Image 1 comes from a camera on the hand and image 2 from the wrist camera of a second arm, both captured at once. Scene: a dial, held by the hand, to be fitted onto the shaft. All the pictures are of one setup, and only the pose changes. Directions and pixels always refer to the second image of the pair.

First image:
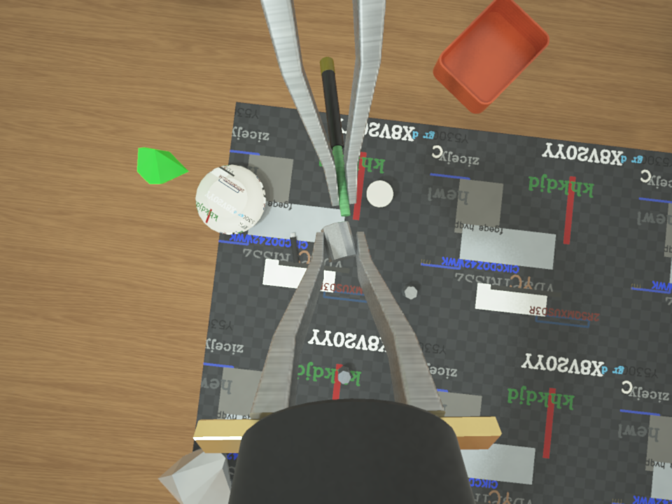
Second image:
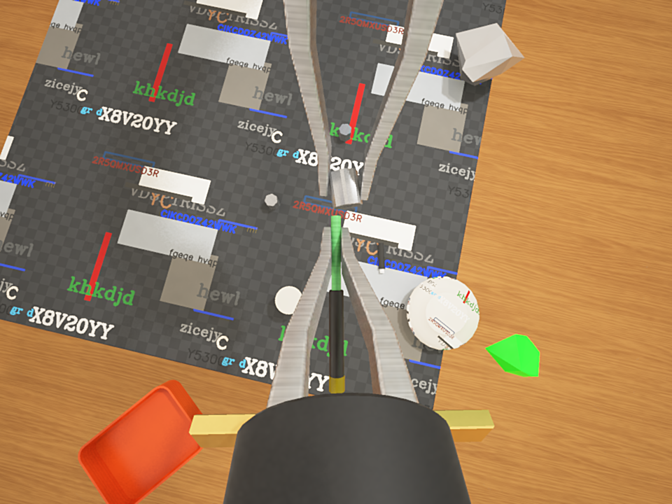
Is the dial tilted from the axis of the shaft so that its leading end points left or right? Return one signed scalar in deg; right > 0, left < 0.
+8
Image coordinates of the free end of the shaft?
[335, 216]

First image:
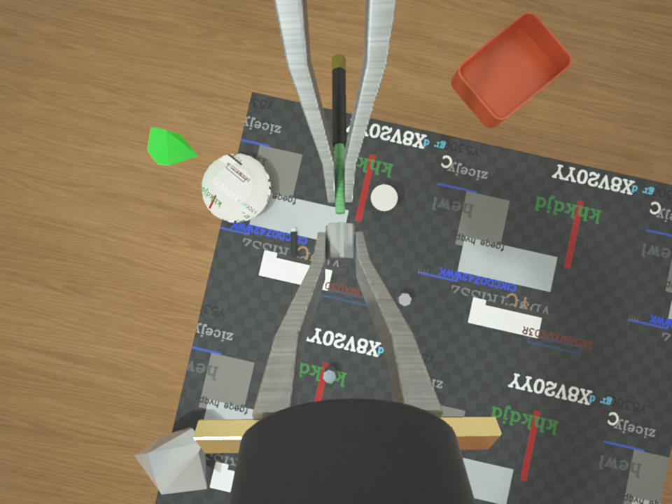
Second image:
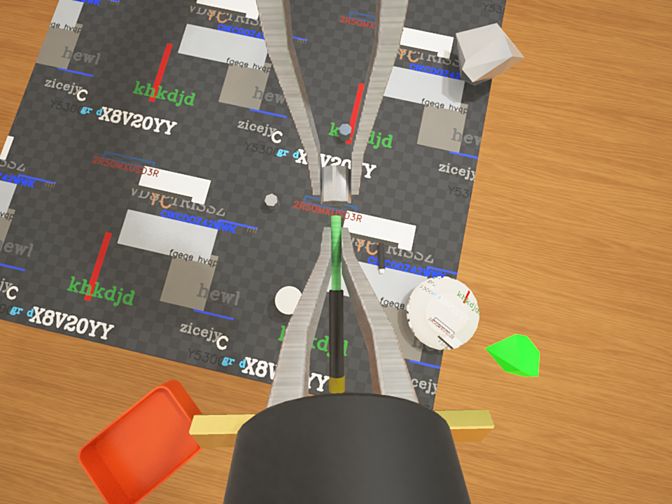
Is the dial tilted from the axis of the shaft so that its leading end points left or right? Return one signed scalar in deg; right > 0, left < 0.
0
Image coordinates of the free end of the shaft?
[335, 216]

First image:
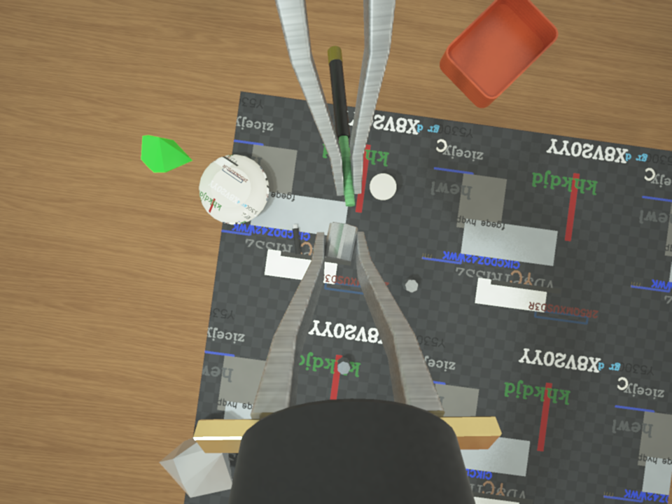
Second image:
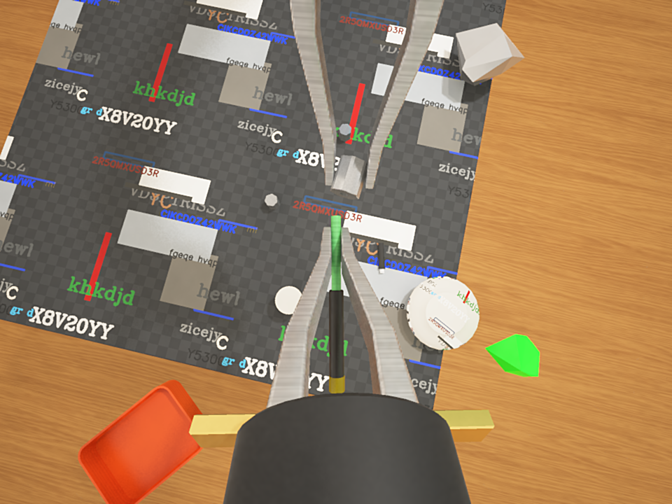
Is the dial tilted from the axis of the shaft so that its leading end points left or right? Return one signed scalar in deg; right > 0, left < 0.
-17
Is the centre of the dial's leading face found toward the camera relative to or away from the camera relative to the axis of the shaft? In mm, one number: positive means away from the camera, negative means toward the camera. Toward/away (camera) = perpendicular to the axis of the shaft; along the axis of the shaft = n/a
-1.5
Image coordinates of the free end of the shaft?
[335, 216]

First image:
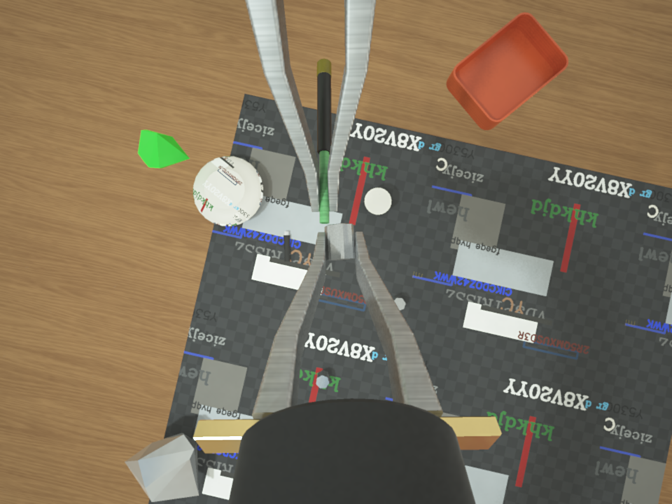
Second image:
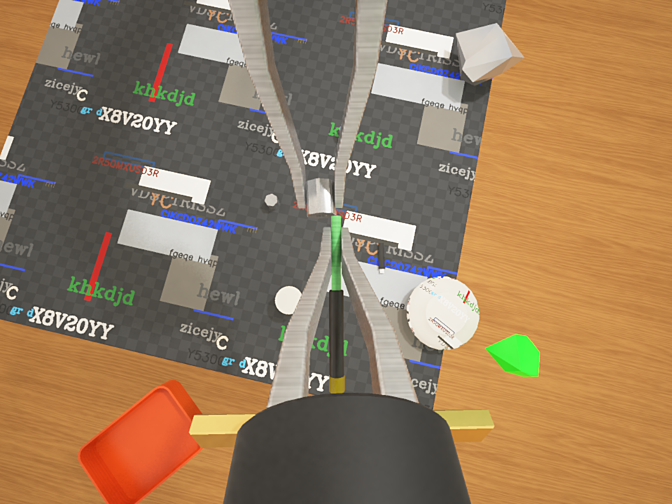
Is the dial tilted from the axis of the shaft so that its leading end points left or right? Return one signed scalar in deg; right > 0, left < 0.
+3
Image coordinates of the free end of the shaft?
[335, 216]

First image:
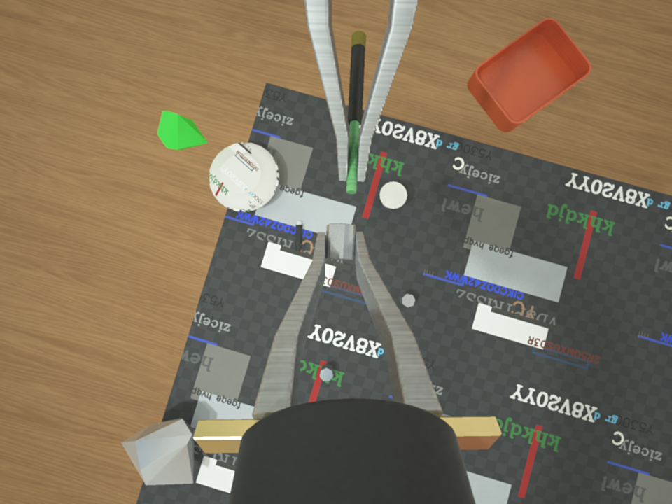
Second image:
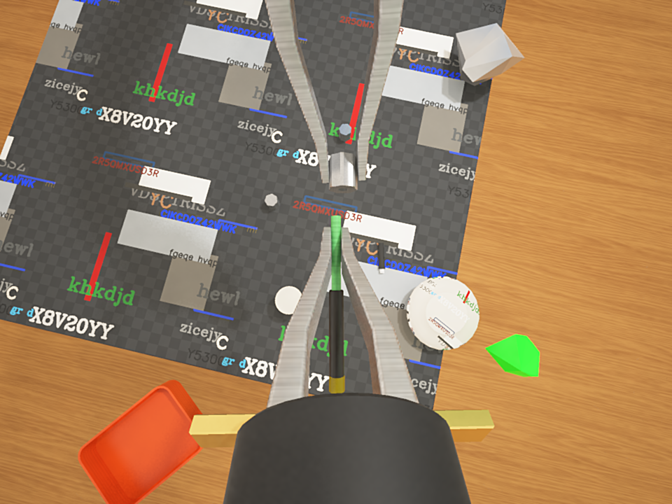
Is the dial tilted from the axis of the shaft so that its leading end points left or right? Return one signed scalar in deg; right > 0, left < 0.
0
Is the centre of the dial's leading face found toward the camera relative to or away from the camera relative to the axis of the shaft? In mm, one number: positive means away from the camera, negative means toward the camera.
+9.1
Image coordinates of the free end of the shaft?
[335, 216]
